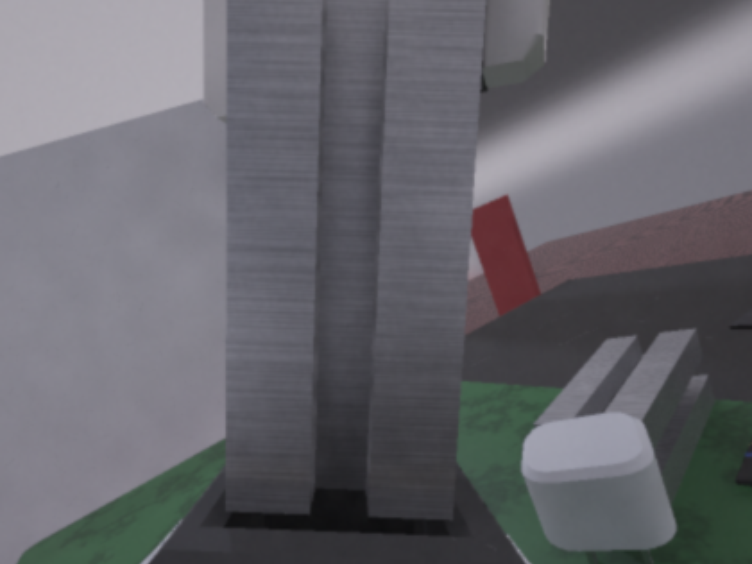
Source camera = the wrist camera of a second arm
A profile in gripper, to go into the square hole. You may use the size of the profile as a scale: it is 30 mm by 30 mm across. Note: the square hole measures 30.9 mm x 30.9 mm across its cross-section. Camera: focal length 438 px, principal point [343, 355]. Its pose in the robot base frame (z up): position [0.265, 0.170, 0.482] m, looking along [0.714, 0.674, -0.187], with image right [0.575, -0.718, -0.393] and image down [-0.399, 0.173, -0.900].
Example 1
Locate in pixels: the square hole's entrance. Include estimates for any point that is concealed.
[339, 478]

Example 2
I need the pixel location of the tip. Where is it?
[341, 472]

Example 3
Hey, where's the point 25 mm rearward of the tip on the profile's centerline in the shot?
[346, 321]

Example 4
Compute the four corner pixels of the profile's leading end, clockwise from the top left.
[268, 441], [417, 446], [452, 519], [225, 511]

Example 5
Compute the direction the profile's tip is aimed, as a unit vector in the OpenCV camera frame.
[-0.03, 0.99, 0.11]

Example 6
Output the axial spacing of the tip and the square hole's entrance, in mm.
1.0

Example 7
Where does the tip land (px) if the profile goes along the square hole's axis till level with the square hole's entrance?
[341, 478]

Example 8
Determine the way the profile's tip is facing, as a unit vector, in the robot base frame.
[-0.33, 0.27, -0.90]

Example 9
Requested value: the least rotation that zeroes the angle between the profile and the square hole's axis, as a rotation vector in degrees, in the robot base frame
[0, 0, 0]

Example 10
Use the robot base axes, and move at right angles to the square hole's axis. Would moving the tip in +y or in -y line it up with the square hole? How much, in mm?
0.2 mm +y

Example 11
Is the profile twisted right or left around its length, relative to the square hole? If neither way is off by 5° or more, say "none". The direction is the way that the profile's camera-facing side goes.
none

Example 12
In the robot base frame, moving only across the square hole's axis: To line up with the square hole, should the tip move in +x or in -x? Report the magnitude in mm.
0.1 mm -x

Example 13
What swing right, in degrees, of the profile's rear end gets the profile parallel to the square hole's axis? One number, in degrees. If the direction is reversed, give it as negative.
0

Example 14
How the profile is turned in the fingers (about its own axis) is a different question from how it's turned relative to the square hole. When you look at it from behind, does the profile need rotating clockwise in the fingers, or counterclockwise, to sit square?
clockwise

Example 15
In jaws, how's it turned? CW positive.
-24°
